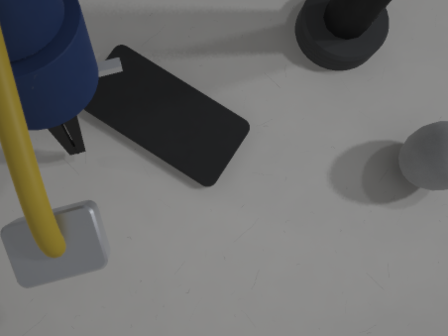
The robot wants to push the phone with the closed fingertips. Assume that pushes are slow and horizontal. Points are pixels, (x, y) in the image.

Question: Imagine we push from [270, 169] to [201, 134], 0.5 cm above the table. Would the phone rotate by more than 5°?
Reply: No.
